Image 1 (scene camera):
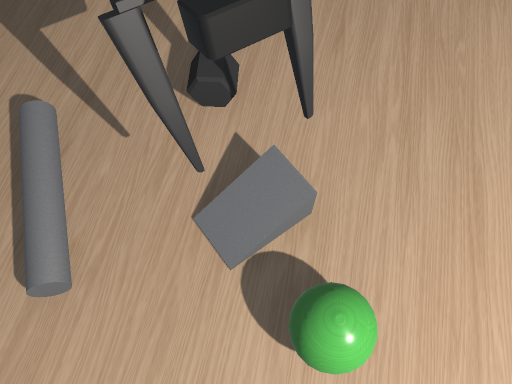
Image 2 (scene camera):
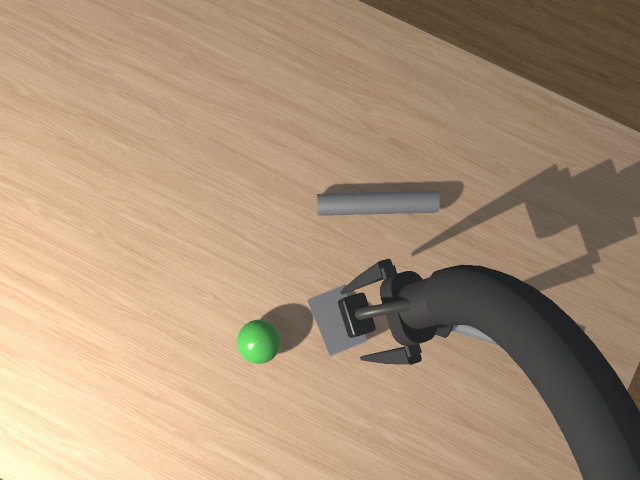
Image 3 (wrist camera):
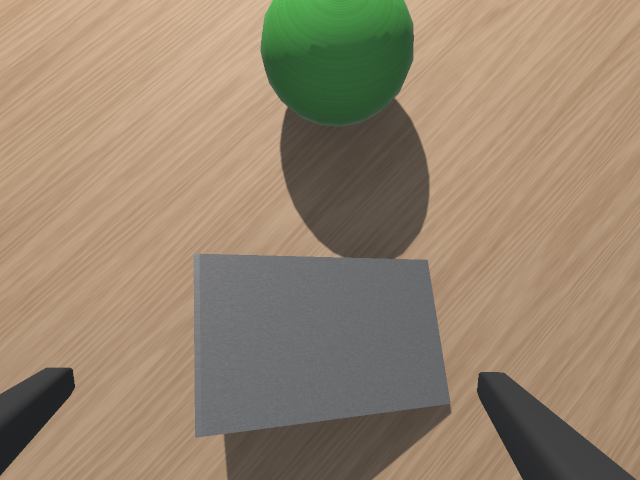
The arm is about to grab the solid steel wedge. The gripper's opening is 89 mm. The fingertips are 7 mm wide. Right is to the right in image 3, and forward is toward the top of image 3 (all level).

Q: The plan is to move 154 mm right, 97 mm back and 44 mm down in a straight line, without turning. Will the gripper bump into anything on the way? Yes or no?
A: No
